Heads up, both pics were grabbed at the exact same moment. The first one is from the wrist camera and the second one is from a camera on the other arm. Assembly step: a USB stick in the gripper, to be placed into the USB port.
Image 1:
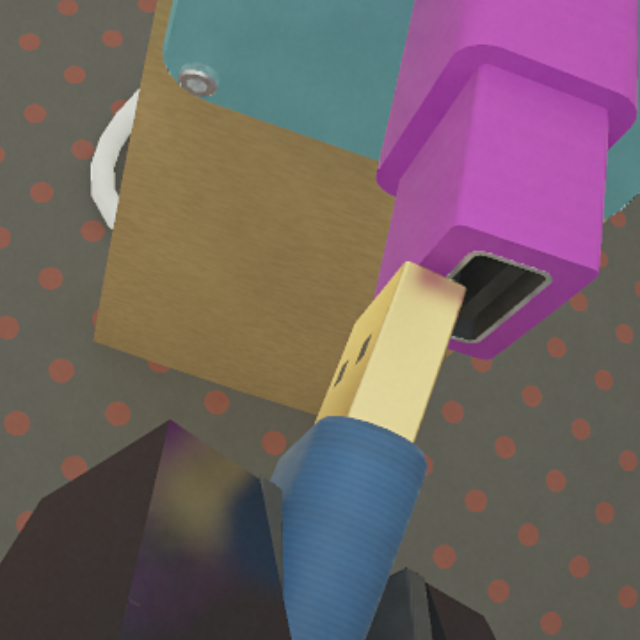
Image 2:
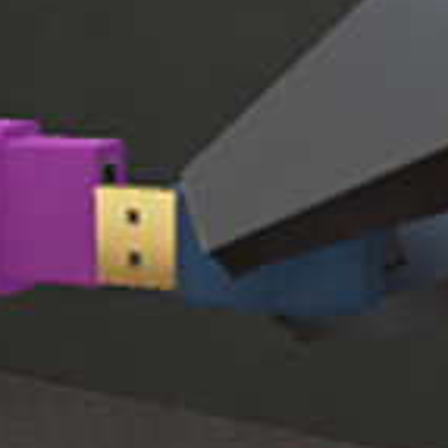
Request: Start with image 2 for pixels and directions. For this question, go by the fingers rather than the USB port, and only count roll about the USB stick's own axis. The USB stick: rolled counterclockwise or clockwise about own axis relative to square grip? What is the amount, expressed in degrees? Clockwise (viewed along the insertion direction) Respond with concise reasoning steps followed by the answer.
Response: Across its tip, its midline runs from (103, 185) to (104, 279)
Square in the fingers, that would run from (114, 189) to (92, 276)
So it's rolled about 30° counterclockwise
Answer: 30 deg counterclockwise

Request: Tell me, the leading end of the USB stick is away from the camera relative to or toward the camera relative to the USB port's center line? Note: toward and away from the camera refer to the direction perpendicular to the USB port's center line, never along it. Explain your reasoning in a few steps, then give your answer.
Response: Image 2: tip at (103, 232), USB port at (109, 212)
Image 1: tip at (408, 305), USB port at (474, 301)
Let g be the gap along the axis, d the offset away from image 2's camera, and s the offset downward in image 2
s ≈ 2.6 mm
In image 2 it looks -0.6 mm out along the axis: 0.93 g + 0.37 d = -0.6
In image 1 it looks -4.6 mm across the axis (right is positive): 0.89 d - 0.46 s = -4.6
Solving: g = 0.9 mm, d = -3.8 mm
Answer: toward

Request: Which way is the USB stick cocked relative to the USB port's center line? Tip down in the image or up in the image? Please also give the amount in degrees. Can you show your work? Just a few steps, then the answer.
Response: Tip at (103, 232)
30 mm back along its center line: (318, 250)
If it were straight, that would be at (330, 247)
The difference has a component of 3.4 px down in the image
At about 8.41 px/mm, that's 3.4 / 8.41 = 0.4 mm
Its back end leans asin(0.4 / 30) = 1° that way, so its tip points up in the image
Answer: 1 deg up

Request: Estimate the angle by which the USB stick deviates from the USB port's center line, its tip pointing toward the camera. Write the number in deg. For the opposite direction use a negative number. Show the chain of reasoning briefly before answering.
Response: If it were straight, the USB stick would be seen about 68° from end-on
It's seen about 61° from end-on
Its back end leans 68 - 61 = 7° toward the camera, so its tip points away from the camera
Answer: -7

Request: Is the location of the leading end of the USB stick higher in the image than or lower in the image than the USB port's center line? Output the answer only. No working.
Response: lower

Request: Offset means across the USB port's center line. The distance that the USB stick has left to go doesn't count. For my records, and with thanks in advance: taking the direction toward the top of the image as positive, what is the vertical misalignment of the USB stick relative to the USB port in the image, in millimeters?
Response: -2.6 mm

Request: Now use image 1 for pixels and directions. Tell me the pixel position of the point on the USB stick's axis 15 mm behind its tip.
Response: (334, 499)

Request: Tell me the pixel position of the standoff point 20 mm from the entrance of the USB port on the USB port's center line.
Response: (420, 582)

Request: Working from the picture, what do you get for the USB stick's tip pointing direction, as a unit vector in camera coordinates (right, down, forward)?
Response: [0.37, -0.73, 0.57]

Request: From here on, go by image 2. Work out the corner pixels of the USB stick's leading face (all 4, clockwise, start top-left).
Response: (94, 187), (111, 183), (113, 277), (95, 282)

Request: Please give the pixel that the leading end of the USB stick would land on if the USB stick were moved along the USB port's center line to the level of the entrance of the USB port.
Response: (97, 232)

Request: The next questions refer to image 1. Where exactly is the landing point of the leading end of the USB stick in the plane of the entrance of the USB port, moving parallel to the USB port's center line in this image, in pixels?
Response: (410, 294)
